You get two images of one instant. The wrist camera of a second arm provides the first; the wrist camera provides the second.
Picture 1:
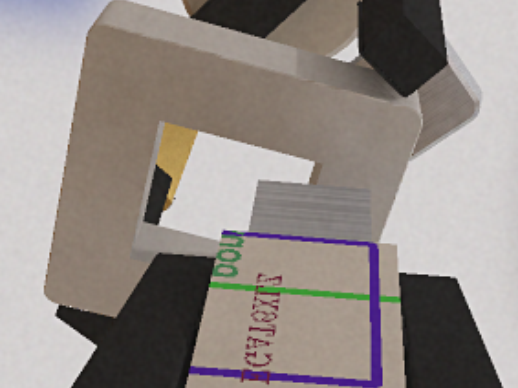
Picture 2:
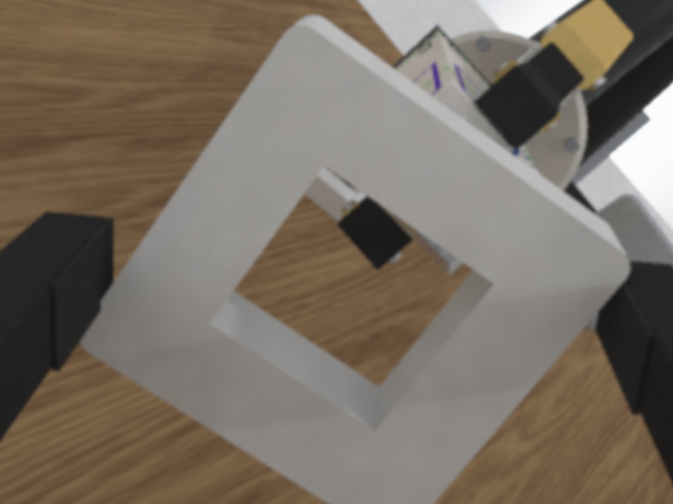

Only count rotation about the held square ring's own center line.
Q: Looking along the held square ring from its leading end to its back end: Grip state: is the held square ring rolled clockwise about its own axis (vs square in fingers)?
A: No

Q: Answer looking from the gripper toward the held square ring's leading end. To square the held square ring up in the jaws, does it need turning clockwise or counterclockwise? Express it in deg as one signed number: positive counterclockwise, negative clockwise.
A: 31

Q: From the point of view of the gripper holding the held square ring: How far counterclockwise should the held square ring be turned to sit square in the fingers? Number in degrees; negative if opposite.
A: 31

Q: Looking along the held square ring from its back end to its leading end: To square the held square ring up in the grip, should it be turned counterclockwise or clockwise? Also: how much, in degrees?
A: 31 degrees counterclockwise
